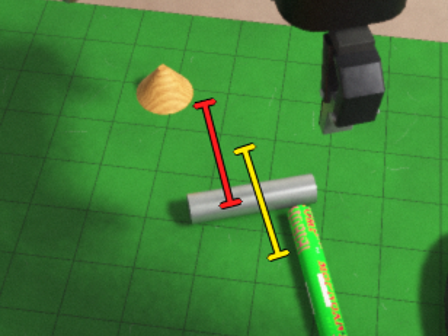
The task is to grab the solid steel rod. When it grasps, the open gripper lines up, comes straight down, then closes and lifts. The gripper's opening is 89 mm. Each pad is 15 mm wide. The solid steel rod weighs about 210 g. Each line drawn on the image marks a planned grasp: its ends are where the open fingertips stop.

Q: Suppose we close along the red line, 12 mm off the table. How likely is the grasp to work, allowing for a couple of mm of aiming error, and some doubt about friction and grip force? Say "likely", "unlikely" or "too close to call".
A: unlikely
